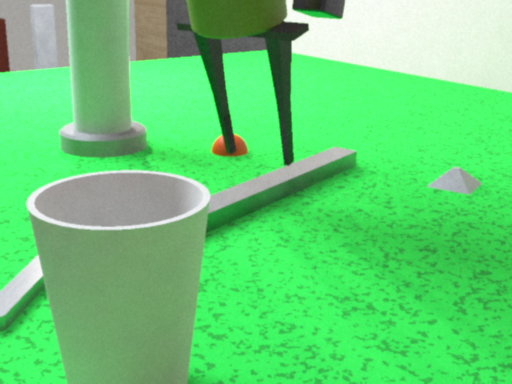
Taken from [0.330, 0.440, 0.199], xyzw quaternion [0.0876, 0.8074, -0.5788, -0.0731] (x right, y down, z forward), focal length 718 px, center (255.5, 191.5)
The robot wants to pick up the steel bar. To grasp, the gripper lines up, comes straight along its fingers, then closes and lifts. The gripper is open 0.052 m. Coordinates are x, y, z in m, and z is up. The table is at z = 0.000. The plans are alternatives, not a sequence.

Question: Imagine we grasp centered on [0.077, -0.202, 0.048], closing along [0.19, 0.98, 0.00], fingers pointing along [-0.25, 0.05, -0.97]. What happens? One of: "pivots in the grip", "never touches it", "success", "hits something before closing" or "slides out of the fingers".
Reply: never touches it

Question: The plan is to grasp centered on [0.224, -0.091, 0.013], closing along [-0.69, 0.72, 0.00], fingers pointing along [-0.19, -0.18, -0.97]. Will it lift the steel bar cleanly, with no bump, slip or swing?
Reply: No

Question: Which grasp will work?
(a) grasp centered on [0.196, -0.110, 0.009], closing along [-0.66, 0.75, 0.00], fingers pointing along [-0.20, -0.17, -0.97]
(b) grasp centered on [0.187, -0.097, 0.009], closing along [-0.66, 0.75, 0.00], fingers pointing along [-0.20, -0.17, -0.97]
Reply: (a)

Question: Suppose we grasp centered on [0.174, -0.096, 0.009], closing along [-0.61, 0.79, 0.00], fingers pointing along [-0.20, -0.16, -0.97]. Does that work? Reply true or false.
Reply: false

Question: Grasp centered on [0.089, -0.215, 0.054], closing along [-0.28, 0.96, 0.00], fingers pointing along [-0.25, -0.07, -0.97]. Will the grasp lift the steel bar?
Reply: No

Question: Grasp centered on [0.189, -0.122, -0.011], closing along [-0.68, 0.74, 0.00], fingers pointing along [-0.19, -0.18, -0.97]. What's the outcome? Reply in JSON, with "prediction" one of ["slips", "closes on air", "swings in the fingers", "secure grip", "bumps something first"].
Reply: {"prediction": "bumps something first"}

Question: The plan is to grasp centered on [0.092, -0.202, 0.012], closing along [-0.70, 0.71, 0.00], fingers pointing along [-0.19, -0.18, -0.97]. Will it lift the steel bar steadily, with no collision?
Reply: No

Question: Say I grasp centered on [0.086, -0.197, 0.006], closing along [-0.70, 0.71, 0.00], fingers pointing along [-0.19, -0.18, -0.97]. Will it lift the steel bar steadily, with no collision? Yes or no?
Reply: No
